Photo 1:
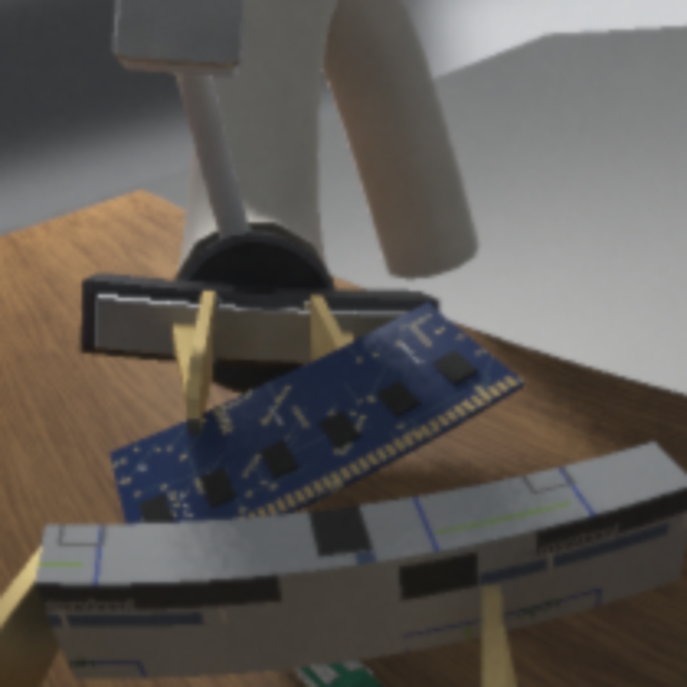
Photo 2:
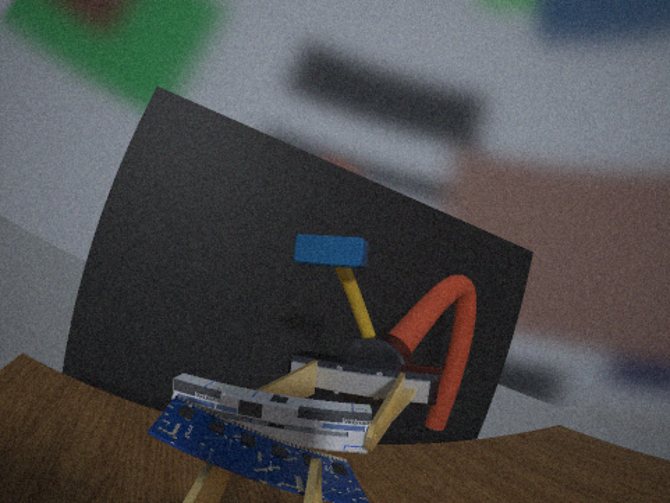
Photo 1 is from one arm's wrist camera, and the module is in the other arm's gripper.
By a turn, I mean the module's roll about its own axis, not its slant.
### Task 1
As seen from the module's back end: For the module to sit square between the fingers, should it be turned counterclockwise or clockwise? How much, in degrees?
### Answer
25° counterclockwise

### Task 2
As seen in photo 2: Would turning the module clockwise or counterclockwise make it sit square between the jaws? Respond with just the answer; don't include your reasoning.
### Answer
Counterclockwise

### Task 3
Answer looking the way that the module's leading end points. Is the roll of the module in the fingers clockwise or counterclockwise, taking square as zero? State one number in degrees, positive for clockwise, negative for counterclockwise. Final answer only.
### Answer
25
